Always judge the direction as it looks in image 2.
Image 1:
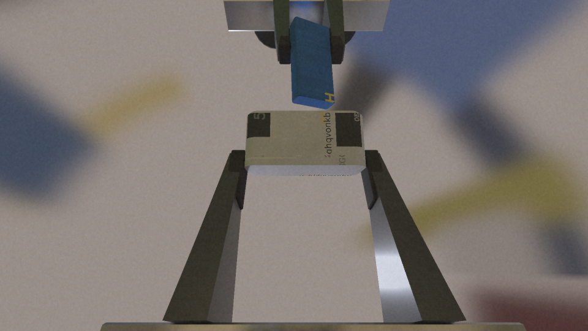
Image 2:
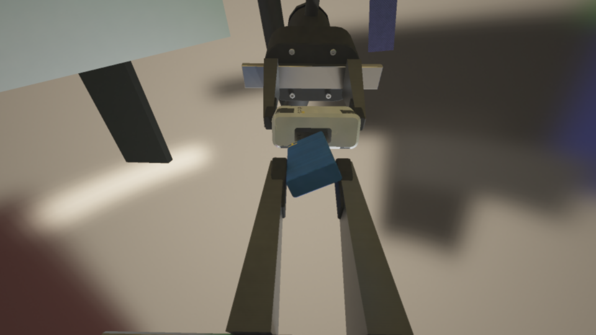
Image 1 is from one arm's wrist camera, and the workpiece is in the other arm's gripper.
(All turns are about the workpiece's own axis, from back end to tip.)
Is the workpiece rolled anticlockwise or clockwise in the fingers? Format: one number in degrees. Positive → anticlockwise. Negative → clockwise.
+24
